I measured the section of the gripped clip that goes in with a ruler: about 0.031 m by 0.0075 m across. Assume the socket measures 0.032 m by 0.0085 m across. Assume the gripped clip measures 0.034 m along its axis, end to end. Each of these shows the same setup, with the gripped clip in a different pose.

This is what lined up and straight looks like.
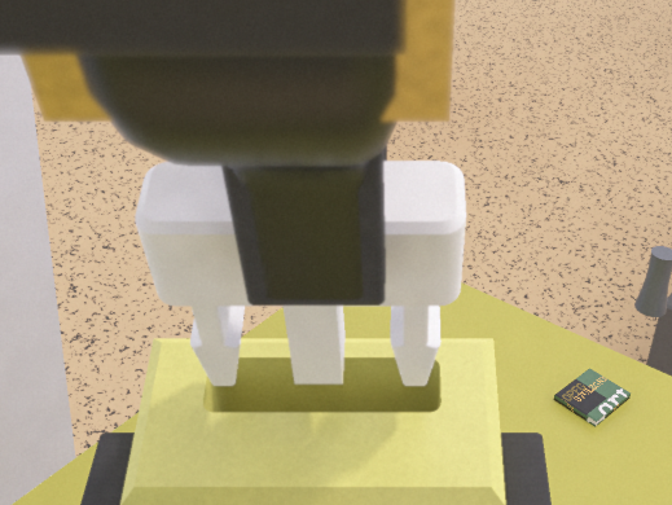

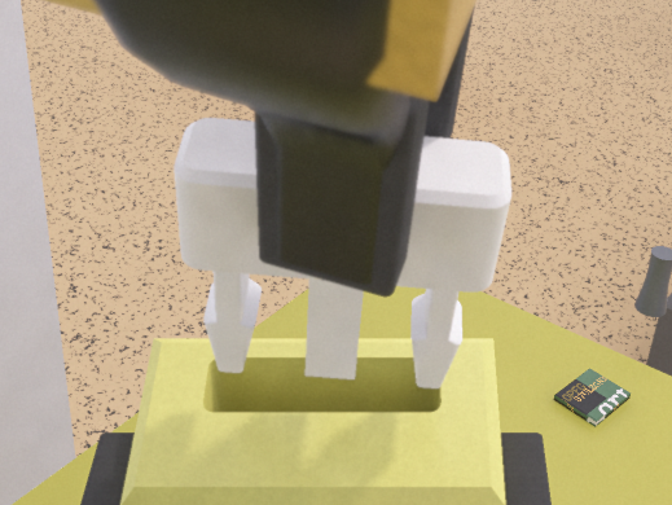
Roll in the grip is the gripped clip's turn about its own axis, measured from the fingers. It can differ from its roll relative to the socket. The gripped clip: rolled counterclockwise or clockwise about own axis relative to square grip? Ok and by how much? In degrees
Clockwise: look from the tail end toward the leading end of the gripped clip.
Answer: Counterclockwise, 14 degrees
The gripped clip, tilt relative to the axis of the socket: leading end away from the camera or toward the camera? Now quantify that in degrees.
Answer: Toward, 5 degrees
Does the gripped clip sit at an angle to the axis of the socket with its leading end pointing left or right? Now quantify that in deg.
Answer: Left, 6 degrees

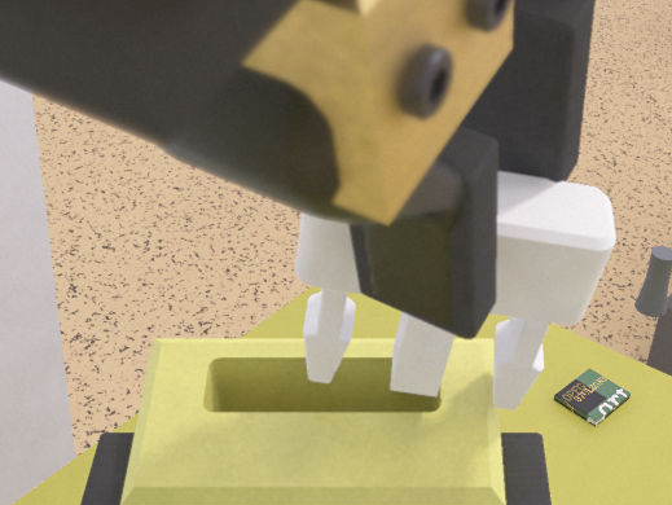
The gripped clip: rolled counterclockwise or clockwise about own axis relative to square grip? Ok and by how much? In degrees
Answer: Counterclockwise, 25 degrees
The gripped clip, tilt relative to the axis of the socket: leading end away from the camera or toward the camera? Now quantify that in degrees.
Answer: Toward, 5 degrees
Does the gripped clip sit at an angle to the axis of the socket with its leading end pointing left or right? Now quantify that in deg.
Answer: Left, 9 degrees

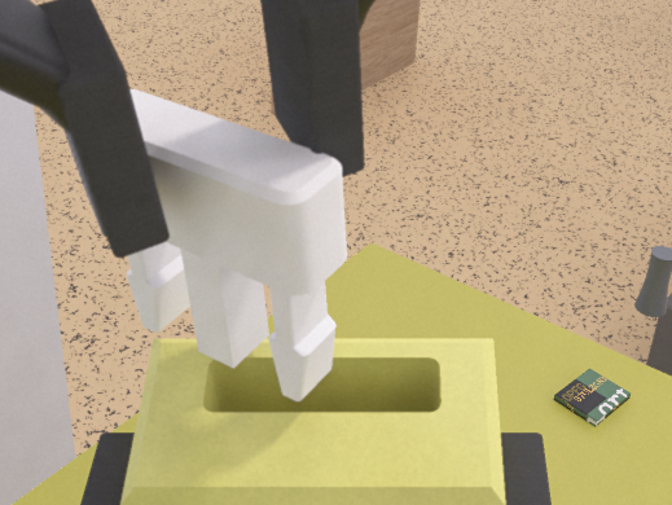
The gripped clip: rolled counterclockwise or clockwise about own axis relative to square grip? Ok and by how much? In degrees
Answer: Counterclockwise, 31 degrees
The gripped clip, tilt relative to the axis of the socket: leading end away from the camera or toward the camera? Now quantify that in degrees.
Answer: Toward, 13 degrees

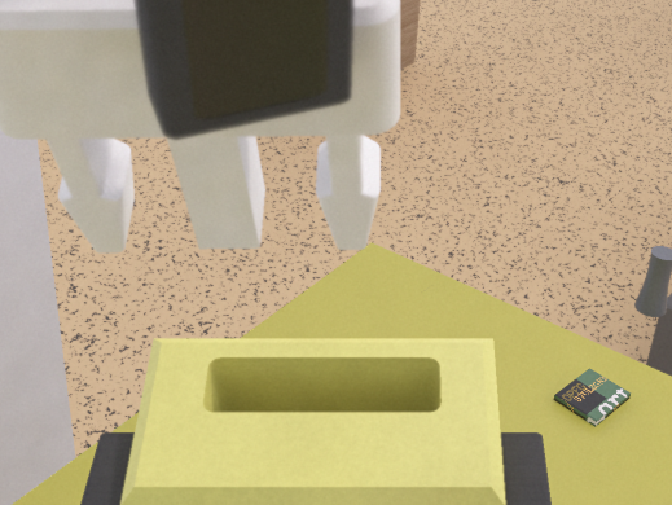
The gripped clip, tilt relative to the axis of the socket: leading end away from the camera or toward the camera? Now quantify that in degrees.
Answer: Away, 5 degrees
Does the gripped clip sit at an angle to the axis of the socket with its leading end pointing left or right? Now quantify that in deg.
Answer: Right, 1 degree

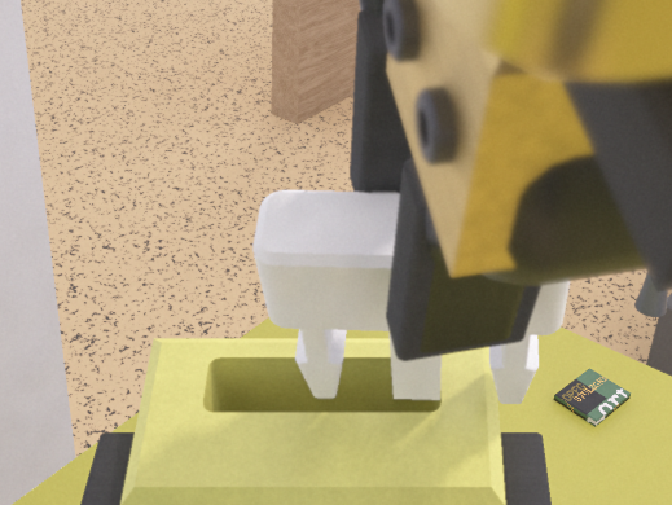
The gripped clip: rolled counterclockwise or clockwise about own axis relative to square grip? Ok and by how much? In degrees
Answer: Clockwise, 16 degrees
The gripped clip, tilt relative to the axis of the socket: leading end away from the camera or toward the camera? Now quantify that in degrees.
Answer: Away, 2 degrees
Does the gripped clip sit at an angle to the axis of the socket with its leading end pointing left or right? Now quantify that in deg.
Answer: Right, 2 degrees

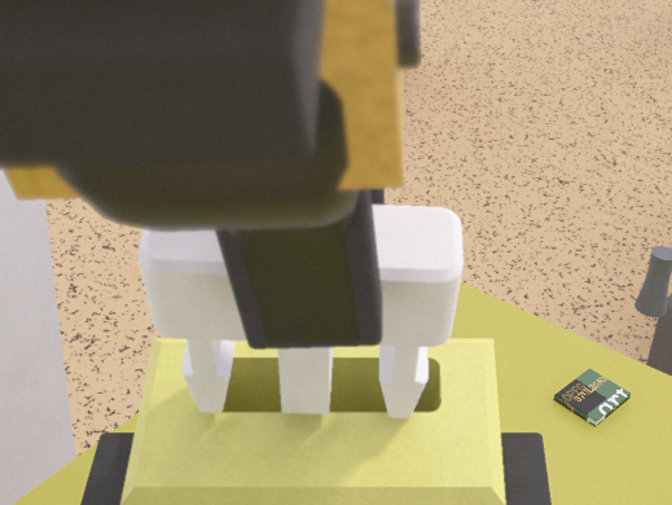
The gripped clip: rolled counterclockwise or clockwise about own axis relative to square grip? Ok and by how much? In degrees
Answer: 0 degrees
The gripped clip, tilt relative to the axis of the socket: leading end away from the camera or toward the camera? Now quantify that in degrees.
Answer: Away, 1 degree
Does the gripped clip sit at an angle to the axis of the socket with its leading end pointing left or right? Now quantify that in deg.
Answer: Left, 3 degrees

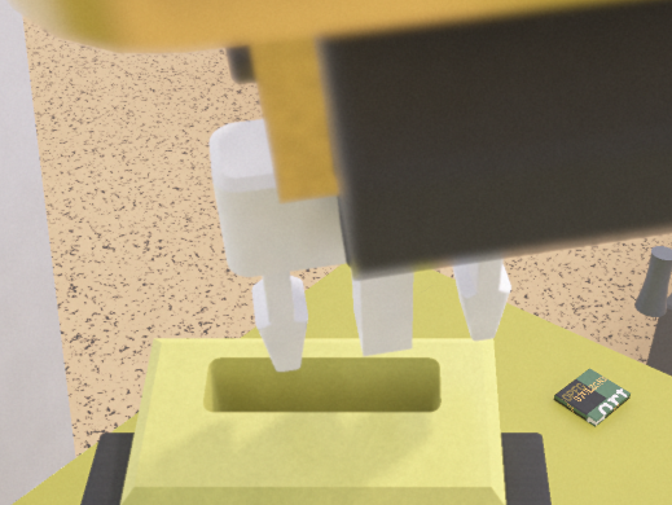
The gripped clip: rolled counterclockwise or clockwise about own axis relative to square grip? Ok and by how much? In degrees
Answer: Counterclockwise, 1 degree
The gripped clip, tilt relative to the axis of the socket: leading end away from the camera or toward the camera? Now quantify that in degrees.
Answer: Toward, 4 degrees
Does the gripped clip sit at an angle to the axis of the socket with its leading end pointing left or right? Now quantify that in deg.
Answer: Left, 1 degree
